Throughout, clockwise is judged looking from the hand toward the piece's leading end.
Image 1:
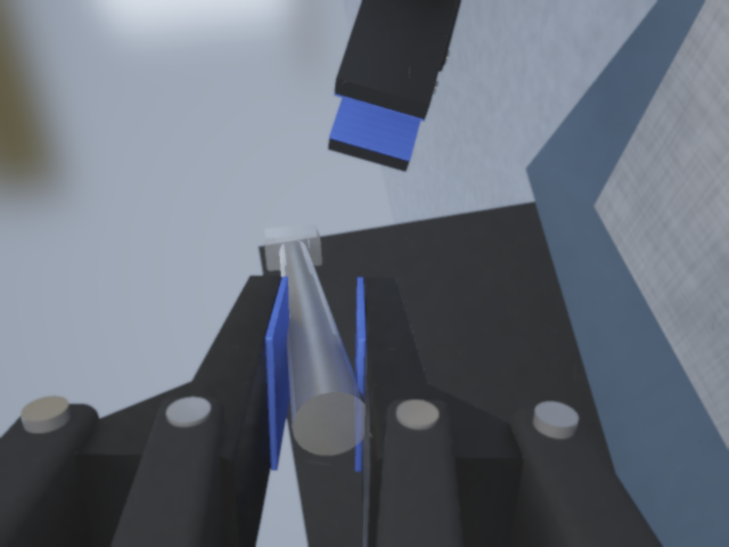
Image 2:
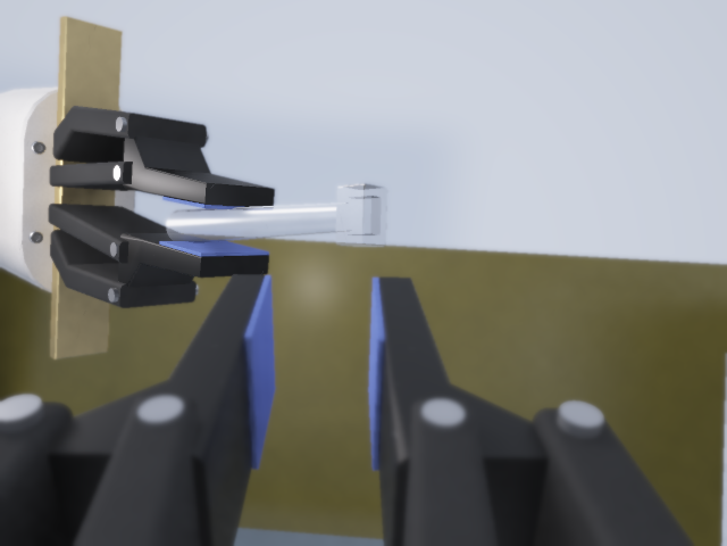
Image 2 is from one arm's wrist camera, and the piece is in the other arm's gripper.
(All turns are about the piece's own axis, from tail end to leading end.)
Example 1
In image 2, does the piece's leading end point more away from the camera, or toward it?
toward

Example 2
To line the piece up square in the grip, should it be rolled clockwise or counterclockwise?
clockwise

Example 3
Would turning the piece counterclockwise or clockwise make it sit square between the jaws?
clockwise
